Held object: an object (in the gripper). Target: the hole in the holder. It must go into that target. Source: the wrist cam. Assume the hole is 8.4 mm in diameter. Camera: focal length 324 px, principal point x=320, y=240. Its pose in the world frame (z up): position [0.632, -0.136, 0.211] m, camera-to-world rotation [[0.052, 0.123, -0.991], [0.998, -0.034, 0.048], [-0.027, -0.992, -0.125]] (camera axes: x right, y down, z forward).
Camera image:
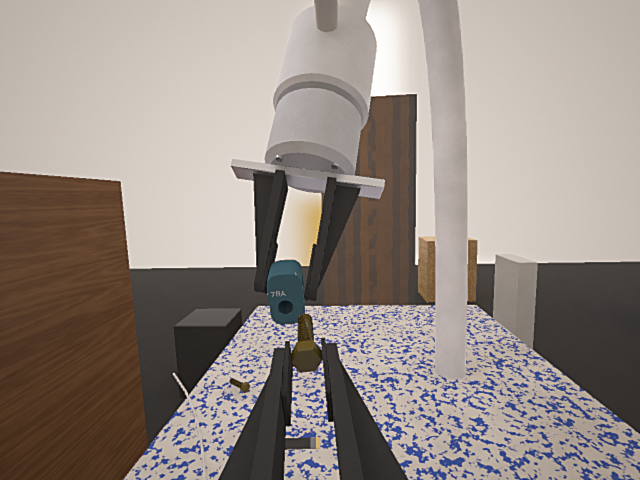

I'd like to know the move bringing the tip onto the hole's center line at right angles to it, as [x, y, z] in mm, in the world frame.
[0.5, -10.5, 2.4]
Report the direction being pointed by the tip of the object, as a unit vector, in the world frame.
[-0.98, -0.01, 0.18]
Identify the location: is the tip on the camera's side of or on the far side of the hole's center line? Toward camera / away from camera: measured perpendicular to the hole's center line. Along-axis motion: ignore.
Far side
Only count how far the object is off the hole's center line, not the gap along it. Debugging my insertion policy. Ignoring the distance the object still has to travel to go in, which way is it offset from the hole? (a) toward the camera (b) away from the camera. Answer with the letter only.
b
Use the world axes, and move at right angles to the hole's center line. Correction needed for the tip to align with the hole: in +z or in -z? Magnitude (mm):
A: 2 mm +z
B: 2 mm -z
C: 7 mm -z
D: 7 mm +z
A
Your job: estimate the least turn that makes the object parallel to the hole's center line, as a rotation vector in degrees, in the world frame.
[0, 1, -1]
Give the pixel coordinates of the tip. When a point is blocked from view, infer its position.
x=304, y=319
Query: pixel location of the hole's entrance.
x=285, y=307
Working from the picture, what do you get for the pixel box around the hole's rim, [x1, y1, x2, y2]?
[277, 301, 293, 314]
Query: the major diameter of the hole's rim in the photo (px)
15 px
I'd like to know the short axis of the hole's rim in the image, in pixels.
13 px
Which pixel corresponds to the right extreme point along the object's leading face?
x=312, y=319
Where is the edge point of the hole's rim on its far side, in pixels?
x=285, y=314
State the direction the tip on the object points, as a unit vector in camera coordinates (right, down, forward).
[-0.07, -0.30, 0.95]
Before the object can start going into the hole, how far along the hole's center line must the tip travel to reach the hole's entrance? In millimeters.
8 mm
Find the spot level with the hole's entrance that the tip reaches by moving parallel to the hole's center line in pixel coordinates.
x=304, y=311
